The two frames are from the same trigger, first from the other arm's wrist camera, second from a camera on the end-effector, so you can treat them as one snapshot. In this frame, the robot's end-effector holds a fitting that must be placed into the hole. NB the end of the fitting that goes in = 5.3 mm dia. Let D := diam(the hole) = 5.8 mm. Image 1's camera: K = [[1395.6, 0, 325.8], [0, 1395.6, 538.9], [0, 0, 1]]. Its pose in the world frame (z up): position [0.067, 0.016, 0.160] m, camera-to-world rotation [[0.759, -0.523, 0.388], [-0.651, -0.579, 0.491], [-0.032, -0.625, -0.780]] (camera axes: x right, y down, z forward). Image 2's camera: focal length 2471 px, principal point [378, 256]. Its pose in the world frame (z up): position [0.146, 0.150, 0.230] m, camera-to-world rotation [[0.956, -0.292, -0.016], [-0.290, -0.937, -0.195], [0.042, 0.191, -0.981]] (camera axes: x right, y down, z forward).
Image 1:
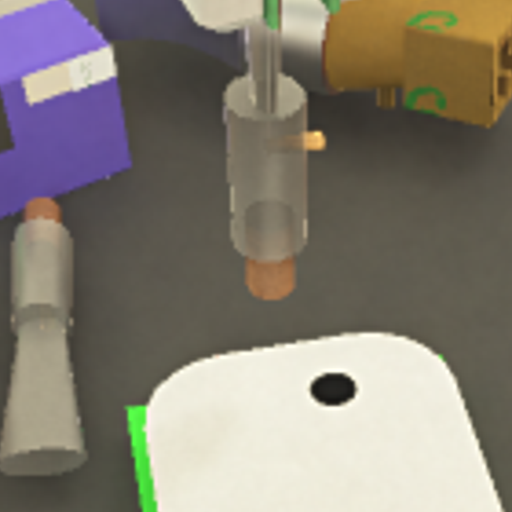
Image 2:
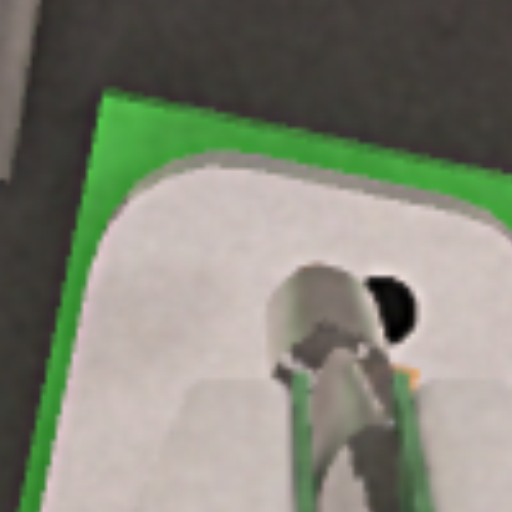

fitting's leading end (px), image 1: [271, 284]
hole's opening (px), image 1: [333, 389]
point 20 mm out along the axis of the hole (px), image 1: [328, 258]
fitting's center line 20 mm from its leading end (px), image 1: [266, 134]
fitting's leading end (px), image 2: [317, 299]
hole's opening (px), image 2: [381, 311]
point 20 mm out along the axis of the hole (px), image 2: [393, 372]
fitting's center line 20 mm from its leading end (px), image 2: [330, 373]
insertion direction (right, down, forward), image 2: [-0.04, -0.19, 0.98]
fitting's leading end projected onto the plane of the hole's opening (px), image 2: [313, 259]
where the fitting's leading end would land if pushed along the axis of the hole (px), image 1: [279, 379]
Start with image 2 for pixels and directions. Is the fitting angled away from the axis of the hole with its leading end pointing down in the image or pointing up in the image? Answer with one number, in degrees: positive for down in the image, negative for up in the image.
-2
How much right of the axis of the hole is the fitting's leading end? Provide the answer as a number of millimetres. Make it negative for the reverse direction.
-5.3
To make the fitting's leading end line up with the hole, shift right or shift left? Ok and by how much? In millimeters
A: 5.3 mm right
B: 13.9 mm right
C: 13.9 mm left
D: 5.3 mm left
A
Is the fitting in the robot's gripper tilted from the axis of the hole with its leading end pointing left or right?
left
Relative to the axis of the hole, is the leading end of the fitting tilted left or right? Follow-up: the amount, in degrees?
2 deg left
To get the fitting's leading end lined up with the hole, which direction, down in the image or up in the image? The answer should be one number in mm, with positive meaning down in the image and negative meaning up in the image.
+4.2
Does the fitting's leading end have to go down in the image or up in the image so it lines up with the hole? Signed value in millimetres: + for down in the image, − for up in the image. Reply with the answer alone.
+4.2
